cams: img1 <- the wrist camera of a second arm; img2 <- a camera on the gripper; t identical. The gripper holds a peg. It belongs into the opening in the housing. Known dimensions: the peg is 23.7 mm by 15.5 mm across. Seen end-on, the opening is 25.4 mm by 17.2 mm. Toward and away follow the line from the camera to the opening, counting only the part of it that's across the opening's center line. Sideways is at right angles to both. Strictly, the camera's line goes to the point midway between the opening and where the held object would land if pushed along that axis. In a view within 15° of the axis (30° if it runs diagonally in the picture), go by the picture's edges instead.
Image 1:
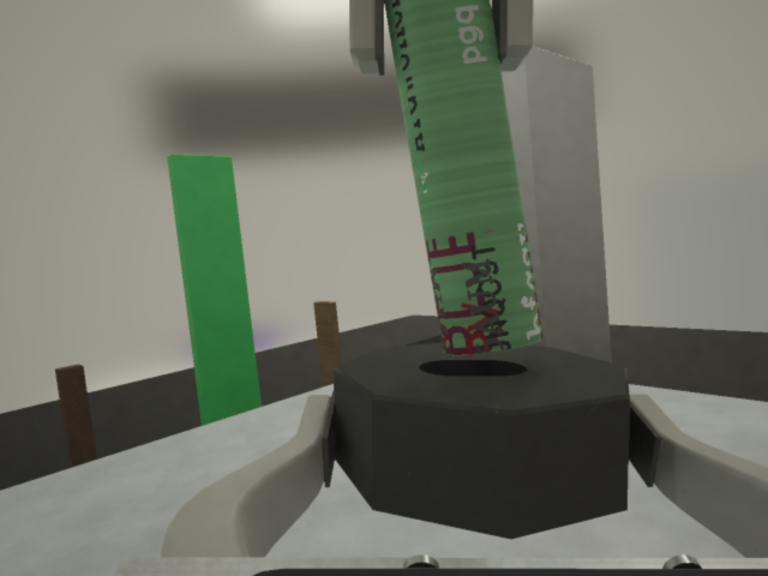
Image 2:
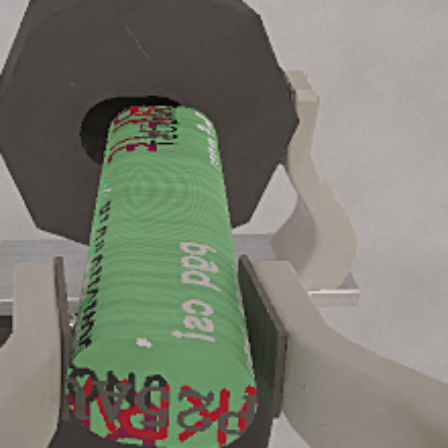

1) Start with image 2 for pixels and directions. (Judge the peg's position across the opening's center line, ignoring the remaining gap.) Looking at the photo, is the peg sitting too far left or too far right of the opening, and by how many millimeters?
Too far right, 4.7 mm
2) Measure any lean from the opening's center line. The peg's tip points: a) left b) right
b
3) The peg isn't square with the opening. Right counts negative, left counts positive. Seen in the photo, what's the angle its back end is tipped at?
9°
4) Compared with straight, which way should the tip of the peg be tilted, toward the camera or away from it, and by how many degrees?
Toward the camera, 4°
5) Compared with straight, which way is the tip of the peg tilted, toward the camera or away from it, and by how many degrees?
Away from the camera, 4°
